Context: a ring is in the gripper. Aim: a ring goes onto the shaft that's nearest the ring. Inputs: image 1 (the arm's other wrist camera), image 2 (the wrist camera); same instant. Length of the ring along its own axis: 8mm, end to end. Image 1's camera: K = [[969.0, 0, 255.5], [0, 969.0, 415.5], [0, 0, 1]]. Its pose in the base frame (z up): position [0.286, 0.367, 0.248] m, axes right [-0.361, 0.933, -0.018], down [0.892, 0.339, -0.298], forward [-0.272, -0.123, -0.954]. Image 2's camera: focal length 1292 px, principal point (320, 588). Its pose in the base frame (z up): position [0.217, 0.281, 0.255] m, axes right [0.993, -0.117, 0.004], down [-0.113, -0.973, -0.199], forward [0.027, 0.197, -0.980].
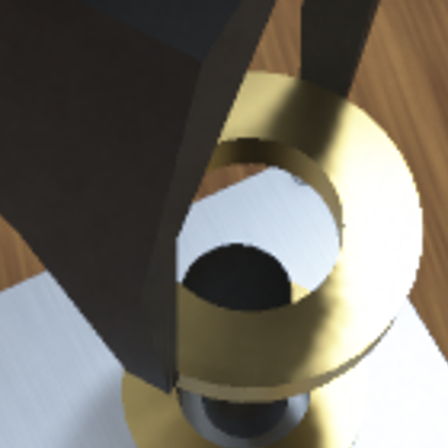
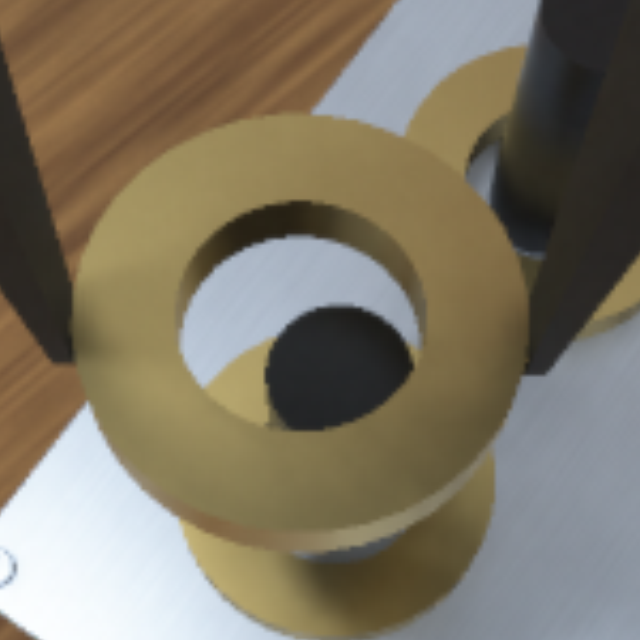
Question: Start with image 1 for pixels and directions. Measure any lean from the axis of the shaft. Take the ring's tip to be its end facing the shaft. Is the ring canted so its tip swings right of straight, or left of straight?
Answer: Left
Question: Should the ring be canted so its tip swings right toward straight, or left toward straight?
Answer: Right
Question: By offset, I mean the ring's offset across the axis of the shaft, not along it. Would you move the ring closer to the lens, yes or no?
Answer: Yes
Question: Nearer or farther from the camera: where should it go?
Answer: nearer
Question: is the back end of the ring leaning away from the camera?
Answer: no
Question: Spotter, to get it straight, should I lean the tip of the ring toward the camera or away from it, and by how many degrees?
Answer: Toward the camera, 3°
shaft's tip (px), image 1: (236, 294)
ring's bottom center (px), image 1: (249, 245)
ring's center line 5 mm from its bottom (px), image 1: (249, 230)
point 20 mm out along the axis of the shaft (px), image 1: (230, 236)
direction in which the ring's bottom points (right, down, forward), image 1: [-0.02, 0.26, 0.97]
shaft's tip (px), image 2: (339, 374)
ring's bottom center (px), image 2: (300, 344)
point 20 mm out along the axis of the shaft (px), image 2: (343, 308)
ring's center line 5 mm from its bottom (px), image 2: (301, 325)
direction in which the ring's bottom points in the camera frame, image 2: [-0.02, 0.26, 0.97]
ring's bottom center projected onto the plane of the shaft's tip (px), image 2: (301, 373)
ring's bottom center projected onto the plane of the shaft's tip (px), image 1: (250, 271)
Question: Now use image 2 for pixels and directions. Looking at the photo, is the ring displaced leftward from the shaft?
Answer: Yes
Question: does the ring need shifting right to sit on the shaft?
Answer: yes
